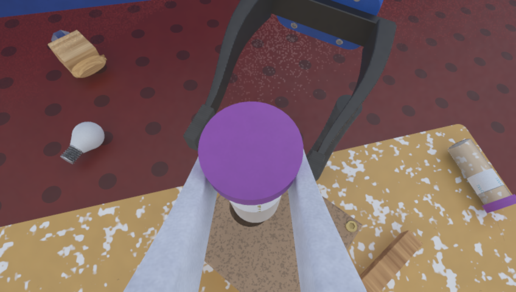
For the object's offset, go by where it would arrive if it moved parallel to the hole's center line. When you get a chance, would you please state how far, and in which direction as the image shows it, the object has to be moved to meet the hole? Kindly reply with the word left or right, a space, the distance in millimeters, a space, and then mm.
left 3.4 mm

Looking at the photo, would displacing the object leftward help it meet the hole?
Yes
